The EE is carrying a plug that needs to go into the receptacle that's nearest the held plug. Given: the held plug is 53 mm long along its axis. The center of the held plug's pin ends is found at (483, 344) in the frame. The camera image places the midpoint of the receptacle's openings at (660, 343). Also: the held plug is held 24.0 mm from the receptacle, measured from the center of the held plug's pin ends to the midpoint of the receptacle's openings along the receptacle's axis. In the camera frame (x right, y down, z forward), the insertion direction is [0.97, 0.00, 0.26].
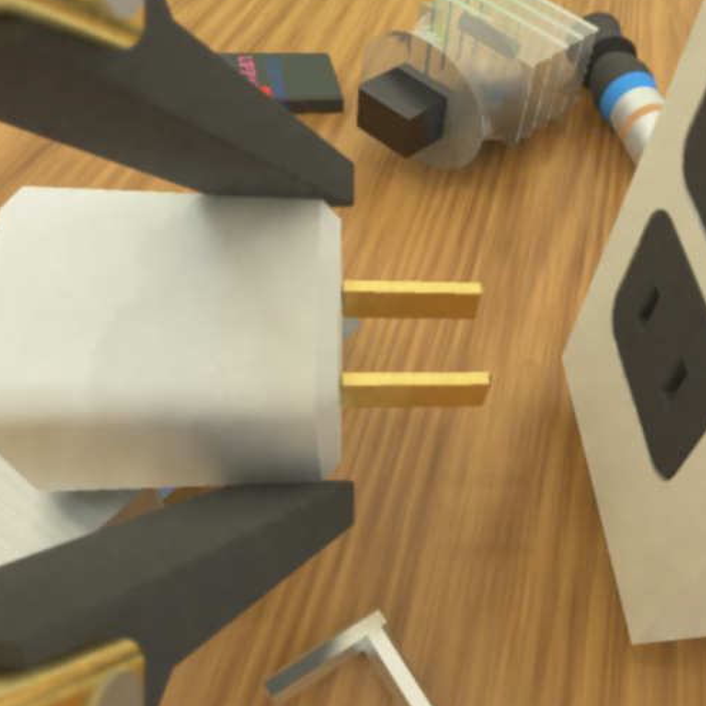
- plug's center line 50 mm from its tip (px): (41, 343)
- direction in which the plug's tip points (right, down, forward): [0.98, 0.00, 0.21]
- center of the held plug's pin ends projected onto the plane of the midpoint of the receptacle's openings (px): (659, 344)
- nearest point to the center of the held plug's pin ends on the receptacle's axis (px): (483, 343)
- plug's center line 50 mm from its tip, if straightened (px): (33, 343)
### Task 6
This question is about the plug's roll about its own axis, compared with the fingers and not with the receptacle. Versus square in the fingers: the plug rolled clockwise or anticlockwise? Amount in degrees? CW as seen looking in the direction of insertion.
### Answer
anticlockwise, 30 deg
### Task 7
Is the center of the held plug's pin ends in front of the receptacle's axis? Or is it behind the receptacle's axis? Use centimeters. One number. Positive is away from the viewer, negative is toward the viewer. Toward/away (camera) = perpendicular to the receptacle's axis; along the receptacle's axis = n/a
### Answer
0.01
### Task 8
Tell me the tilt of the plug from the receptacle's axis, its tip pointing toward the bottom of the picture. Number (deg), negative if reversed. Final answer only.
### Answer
0
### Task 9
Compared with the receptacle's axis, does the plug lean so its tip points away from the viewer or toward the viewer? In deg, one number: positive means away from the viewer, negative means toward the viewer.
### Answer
-3
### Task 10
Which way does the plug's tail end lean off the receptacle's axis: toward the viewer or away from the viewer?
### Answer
away
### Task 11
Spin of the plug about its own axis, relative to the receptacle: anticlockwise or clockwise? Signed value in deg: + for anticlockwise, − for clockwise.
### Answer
-9
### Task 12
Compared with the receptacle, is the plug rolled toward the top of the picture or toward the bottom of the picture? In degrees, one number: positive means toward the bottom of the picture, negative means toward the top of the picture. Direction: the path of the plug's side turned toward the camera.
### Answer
9
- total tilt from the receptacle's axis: 3 deg
